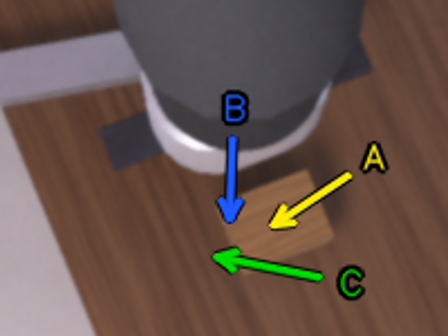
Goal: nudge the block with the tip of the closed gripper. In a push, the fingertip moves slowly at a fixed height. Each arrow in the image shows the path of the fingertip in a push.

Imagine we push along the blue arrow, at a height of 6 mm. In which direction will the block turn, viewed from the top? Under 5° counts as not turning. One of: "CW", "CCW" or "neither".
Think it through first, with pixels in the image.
The push goes from [232, 139] to [229, 218].
In the image, it goes mostly down.
The center of mass is at [274, 222].
The push's line passes left of the center of mass.
Pushing down, left of the center of mass, turns it counterclockwise.
Answer: CCW
